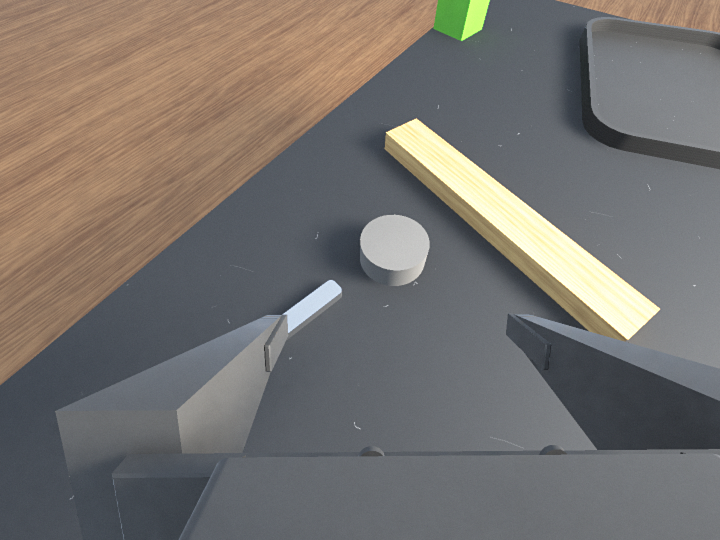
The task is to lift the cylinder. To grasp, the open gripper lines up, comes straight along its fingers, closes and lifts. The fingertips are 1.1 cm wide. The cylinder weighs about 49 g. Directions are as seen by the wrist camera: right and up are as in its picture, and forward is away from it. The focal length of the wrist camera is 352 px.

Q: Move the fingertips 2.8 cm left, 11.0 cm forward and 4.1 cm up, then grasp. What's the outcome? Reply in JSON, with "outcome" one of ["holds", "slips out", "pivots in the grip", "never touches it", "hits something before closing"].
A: {"outcome": "hits something before closing"}
